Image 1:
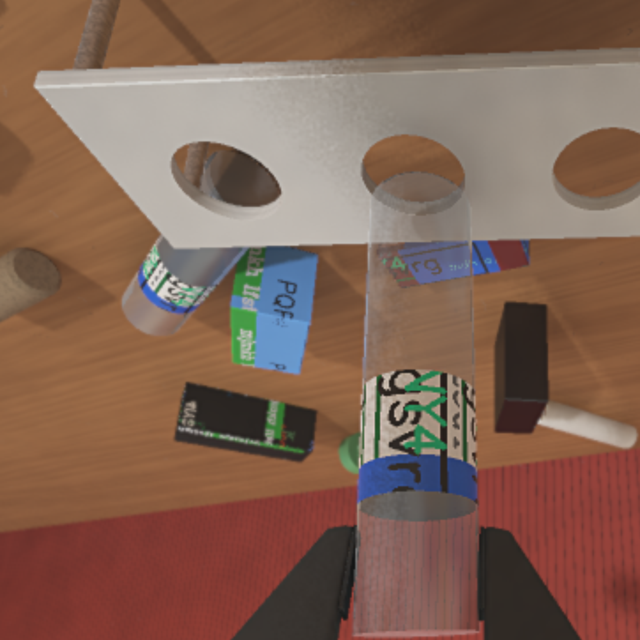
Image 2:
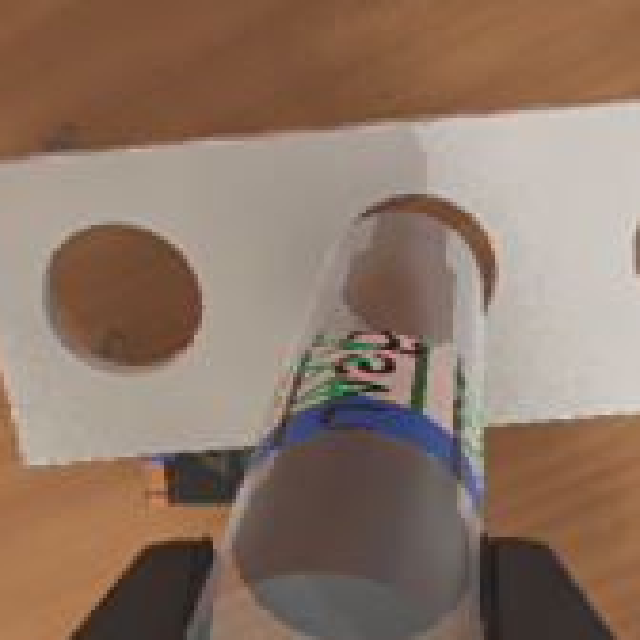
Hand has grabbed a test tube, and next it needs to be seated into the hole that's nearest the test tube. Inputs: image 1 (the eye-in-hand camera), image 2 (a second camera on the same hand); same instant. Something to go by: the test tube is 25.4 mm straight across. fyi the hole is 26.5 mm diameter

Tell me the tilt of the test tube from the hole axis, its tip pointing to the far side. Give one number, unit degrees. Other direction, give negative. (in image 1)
1
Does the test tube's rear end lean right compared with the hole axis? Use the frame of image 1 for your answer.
Yes
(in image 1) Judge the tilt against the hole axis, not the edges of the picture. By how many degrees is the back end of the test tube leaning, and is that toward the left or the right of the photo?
2°, toward the right.
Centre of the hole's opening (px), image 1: (413, 178)
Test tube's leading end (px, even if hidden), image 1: (421, 208)
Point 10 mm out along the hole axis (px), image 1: (412, 210)
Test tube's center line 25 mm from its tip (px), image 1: (420, 293)
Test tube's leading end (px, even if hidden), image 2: (401, 287)
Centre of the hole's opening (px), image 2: (416, 274)
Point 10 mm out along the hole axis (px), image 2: (415, 293)
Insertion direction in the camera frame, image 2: [0.00, -0.42, 0.91]
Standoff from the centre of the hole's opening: 8.8 mm
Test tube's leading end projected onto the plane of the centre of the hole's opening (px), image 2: (402, 270)
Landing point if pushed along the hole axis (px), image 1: (422, 180)
